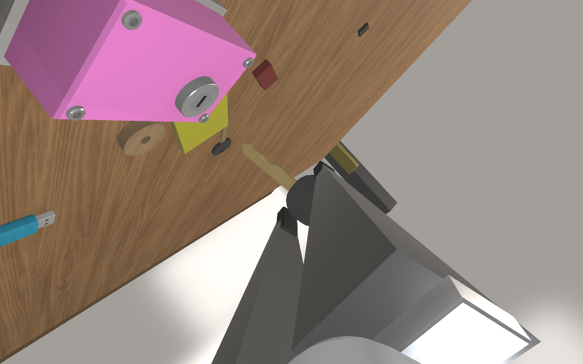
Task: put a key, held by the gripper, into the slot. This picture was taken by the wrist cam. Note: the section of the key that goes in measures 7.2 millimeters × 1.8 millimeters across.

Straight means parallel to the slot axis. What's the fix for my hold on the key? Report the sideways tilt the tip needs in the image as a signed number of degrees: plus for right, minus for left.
10°
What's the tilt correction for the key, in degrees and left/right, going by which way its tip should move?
10° right
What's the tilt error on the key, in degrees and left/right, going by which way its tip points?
10° left
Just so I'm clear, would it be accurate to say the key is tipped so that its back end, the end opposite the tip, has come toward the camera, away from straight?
No
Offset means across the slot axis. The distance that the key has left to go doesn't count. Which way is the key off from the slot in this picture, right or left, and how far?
Right, 2.0 mm
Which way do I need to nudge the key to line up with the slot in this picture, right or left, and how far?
Left, 2.0 mm
